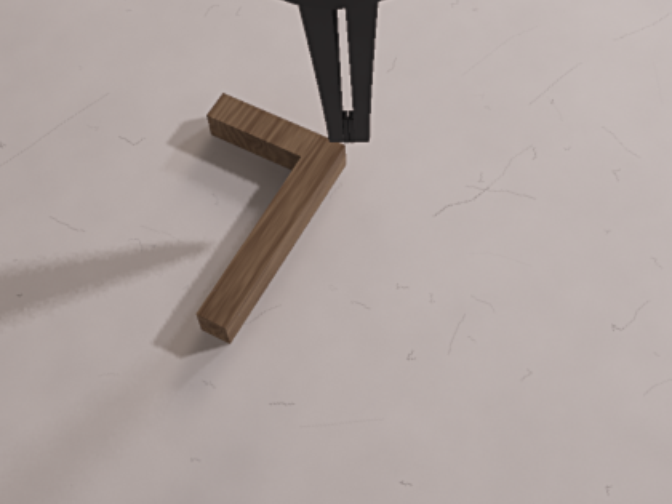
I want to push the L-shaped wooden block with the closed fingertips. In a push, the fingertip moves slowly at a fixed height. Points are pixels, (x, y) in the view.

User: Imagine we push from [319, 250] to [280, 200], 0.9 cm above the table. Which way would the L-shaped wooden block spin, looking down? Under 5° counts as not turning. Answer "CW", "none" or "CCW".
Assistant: none
